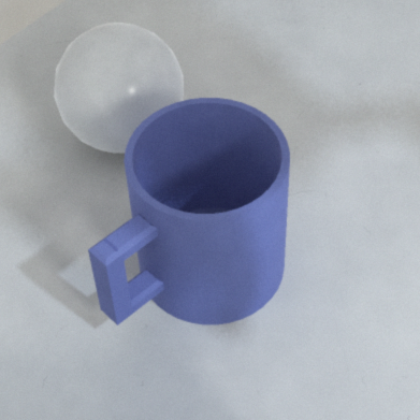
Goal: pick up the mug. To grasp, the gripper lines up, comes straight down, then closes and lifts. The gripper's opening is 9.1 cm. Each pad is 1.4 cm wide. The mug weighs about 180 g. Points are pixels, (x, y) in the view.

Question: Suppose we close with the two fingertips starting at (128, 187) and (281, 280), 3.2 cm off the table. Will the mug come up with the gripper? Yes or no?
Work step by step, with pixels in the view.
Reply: Way in: clear.
The fingers overlap it by 4.8 cm from their tips.
Width at the pads: 7.1 cm
Once gripped, the pads press on it head-on.
Weight: about 180 g
Center of mass: (200, 228), 0.2 cm horizontally from the middle of where it's gripped
The pads can hold that.
Answer: Yes
